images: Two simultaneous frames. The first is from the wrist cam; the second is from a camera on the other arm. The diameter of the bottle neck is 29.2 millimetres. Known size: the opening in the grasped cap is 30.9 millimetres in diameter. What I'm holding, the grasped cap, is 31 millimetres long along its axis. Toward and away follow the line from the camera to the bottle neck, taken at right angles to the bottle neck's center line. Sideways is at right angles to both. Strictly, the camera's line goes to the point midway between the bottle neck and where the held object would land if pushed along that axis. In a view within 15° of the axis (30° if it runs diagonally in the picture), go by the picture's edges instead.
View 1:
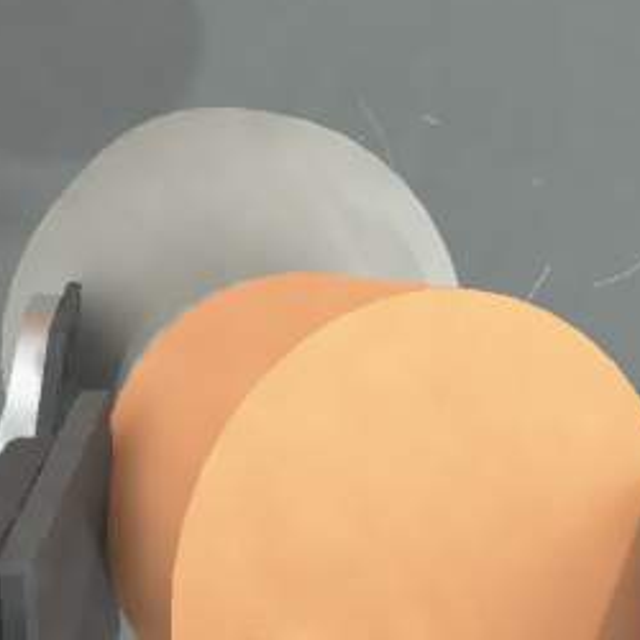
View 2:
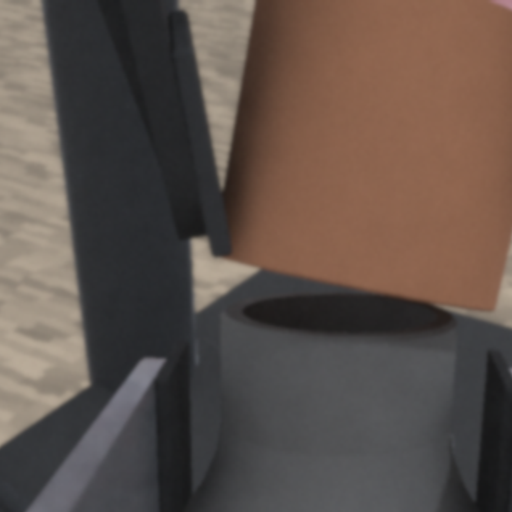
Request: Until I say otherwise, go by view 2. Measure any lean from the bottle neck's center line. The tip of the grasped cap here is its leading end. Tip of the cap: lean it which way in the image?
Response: Right
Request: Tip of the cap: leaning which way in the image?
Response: Left
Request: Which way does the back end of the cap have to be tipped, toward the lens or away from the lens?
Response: Toward the lens
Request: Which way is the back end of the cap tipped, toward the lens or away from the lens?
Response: Away from the lens
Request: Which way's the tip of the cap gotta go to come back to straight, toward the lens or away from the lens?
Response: Away
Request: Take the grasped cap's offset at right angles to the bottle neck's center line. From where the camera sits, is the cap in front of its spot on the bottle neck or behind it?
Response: in front
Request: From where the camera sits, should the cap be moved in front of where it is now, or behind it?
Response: behind
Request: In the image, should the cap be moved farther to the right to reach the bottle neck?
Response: No
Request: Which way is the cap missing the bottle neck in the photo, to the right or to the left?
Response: It's missing it to the right.
